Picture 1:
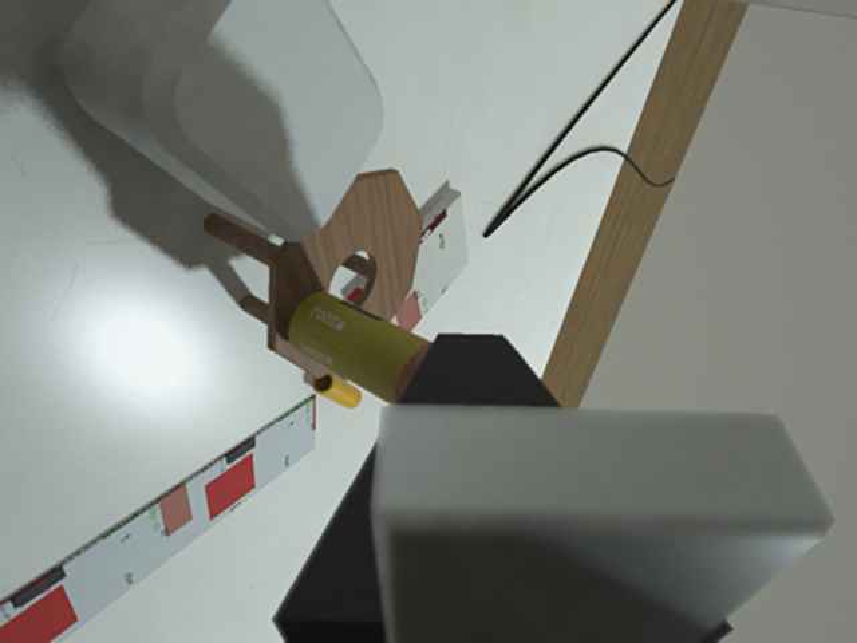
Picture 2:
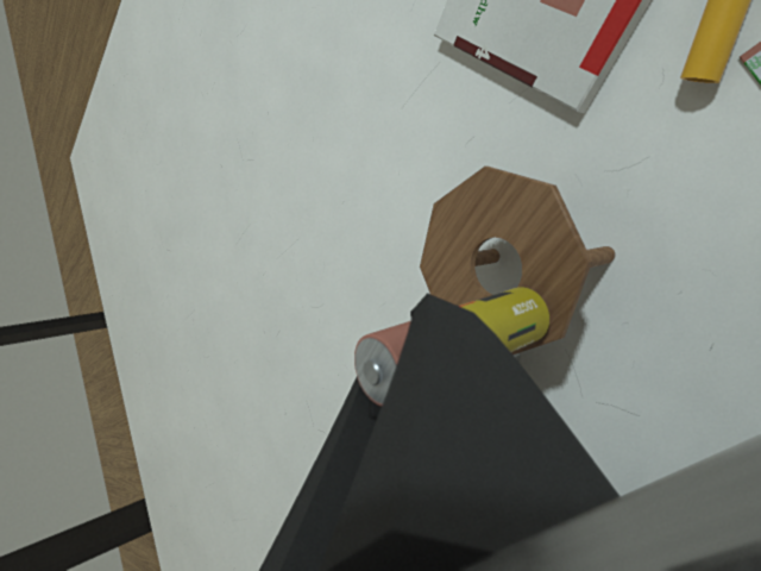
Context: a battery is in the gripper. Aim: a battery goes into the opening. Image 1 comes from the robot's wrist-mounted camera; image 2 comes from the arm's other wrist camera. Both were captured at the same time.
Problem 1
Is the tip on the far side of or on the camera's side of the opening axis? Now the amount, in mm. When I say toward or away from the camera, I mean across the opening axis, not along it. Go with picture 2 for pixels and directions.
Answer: 6.4 mm to the camera's side

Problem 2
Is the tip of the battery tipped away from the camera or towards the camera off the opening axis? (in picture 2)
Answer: towards

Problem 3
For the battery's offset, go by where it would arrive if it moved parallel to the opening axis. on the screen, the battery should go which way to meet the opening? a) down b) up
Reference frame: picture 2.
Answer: b

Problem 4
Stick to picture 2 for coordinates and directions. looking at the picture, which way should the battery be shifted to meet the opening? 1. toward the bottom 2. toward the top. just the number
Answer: 2

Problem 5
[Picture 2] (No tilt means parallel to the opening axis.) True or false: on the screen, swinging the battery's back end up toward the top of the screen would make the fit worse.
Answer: False
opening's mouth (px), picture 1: (353, 283)
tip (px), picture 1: (313, 322)
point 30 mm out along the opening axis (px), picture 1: (459, 338)
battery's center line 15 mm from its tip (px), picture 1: (364, 348)
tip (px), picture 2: (524, 314)
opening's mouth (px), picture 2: (494, 268)
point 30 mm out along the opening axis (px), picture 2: (420, 281)
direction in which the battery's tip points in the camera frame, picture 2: [0.76, -0.18, 0.63]
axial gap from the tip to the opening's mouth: 2.0 mm
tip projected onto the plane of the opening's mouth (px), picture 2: (528, 313)
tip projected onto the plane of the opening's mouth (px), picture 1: (306, 318)

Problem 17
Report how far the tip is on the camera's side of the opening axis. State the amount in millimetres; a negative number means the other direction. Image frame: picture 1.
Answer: 9.3
